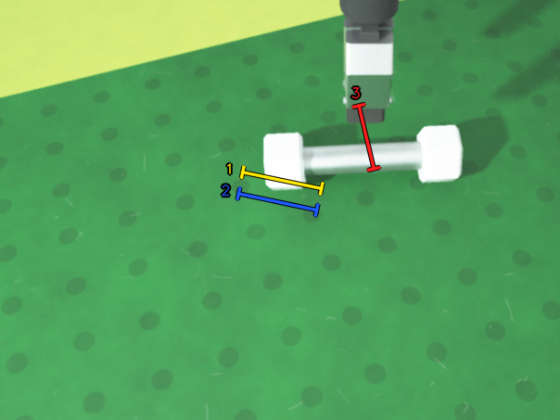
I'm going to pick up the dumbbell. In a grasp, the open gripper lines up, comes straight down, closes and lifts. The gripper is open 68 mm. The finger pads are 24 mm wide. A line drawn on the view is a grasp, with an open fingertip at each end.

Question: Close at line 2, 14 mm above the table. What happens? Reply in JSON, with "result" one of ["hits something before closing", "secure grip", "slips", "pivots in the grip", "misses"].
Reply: {"result": "slips"}
